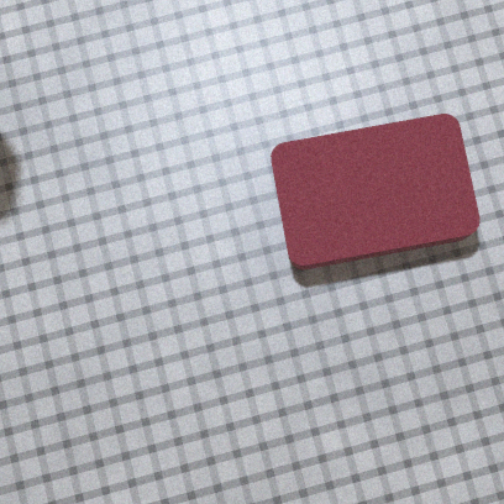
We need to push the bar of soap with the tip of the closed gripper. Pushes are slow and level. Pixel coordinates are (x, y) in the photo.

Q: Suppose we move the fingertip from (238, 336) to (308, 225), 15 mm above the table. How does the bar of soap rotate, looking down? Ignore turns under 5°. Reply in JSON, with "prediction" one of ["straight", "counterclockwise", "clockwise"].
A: {"prediction": "clockwise"}
